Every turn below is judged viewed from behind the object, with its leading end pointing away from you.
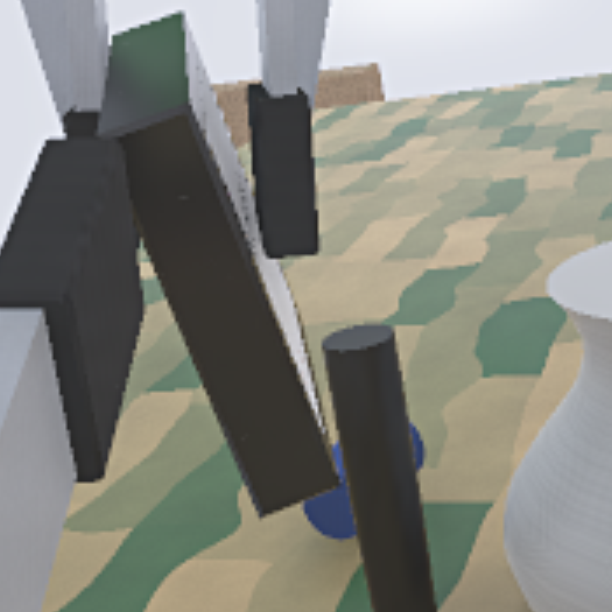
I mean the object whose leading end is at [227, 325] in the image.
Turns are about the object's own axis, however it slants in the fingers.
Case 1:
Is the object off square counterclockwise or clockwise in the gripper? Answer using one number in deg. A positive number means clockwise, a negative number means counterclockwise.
16
